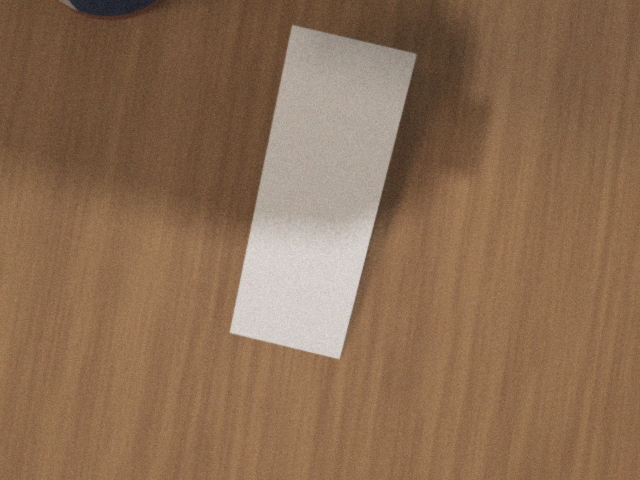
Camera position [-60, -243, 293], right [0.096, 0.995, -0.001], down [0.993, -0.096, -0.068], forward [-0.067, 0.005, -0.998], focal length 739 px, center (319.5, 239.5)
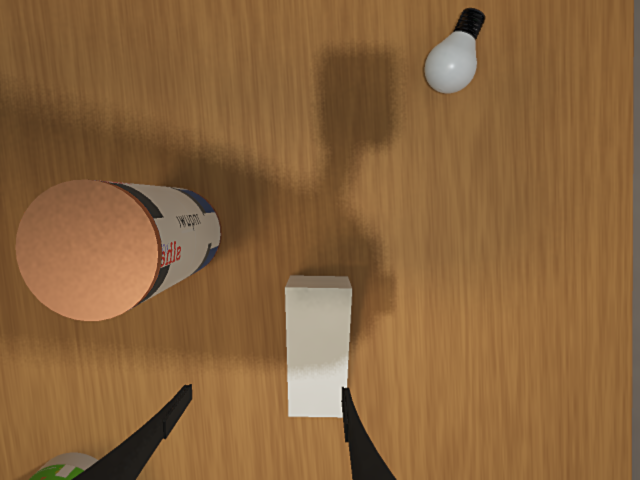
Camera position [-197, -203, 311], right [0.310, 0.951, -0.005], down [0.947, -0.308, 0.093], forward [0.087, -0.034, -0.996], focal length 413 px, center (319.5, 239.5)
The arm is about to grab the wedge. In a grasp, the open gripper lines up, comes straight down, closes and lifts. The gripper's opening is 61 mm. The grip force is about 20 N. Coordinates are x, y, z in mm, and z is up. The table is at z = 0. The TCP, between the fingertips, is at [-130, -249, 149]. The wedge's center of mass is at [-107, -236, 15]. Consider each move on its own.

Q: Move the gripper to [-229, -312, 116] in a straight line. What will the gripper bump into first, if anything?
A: The can

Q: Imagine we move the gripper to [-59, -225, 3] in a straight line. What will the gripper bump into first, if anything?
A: The wedge

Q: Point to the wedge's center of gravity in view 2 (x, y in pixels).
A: [318, 332]

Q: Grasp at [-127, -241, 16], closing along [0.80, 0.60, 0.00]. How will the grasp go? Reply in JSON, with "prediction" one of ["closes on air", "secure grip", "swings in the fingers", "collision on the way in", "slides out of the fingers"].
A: {"prediction": "collision on the way in"}

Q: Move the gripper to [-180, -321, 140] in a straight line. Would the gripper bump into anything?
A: No

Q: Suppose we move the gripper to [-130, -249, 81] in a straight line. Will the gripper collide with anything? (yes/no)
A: no

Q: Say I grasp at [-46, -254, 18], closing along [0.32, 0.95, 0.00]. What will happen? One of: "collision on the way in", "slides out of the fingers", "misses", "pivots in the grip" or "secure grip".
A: misses

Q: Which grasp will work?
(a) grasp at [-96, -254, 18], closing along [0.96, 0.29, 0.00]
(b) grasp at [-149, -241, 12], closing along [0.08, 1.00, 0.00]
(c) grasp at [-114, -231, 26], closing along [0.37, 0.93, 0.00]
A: (c)

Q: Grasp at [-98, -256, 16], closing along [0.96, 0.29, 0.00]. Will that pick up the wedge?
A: No.

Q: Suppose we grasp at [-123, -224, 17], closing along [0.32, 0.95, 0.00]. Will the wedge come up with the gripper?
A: Yes

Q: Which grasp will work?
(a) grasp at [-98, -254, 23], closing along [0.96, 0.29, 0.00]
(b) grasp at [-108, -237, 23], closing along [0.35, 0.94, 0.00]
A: (b)
